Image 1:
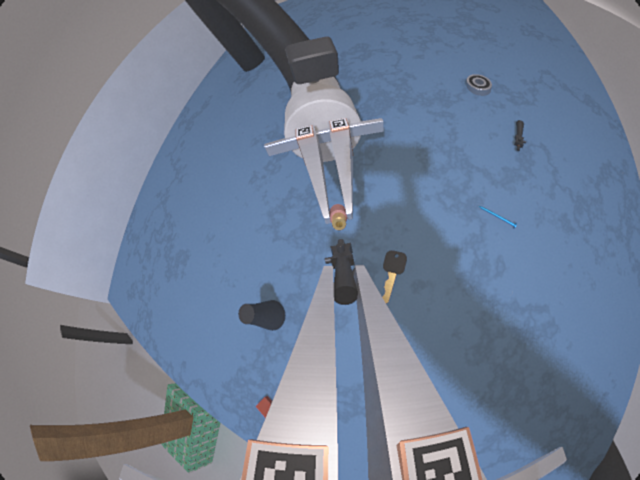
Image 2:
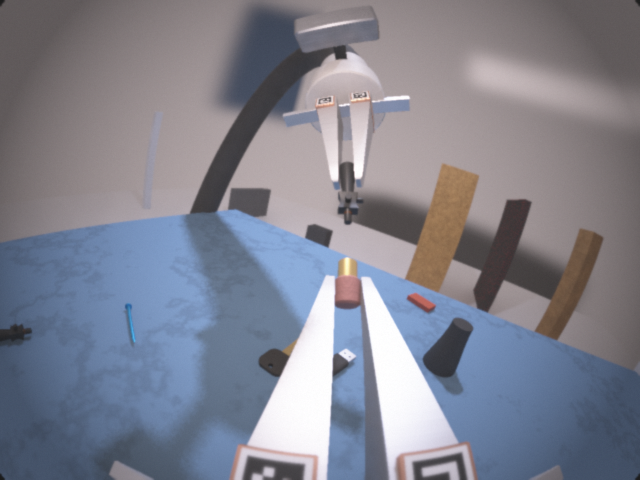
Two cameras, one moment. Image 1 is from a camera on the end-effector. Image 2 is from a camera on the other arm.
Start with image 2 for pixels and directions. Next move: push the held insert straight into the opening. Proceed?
Yes. It's lined up and straight, so push it straight in.
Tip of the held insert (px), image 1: (340, 241)
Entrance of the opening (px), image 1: (339, 224)
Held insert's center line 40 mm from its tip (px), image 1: (344, 283)
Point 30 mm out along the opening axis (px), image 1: (341, 246)
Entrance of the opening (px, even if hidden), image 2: (347, 262)
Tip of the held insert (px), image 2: (347, 222)
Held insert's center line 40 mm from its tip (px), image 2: (347, 176)
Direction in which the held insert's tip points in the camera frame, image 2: [-0.07, 0.84, -0.54]
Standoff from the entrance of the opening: 25 mm
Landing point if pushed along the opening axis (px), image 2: (347, 262)
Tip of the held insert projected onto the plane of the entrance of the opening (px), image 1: (339, 224)
